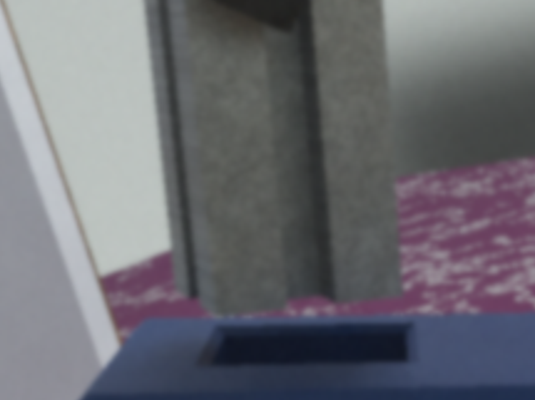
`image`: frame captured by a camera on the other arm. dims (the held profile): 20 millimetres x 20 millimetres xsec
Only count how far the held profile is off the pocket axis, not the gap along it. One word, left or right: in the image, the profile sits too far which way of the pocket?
left

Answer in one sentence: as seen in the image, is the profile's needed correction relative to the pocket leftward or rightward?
Its needed correction is rightward.

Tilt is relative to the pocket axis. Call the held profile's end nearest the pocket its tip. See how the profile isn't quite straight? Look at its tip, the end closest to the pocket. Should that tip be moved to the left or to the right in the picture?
Left
